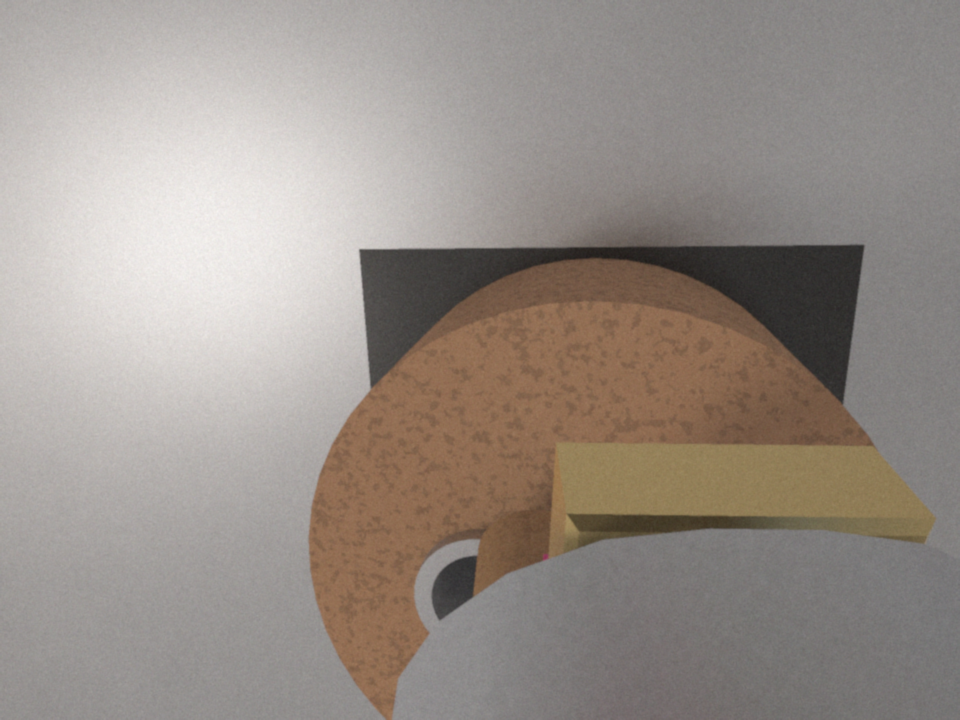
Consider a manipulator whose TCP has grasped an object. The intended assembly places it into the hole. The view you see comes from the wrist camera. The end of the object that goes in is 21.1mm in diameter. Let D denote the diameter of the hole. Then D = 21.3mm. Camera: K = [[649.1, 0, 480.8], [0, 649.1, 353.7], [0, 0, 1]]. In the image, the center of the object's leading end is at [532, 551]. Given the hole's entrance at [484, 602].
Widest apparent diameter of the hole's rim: 109 px
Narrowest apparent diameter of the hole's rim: 89 px
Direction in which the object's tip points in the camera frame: [0.02, -0.46, 0.89]
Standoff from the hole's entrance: 6.7 mm
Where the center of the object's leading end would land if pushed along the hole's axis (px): [536, 531]
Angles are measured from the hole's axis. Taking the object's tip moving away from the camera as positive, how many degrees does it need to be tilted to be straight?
10°
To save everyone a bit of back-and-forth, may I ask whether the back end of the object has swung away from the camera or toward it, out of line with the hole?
Away
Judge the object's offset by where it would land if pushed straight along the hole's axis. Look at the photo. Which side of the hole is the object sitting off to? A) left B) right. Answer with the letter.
B
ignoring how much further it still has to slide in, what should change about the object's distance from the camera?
make it farther
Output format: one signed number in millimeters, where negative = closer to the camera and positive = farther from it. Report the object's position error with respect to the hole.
-18.4
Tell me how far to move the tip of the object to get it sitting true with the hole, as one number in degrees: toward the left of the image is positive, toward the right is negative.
-10°
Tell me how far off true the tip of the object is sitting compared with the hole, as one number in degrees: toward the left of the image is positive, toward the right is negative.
10°
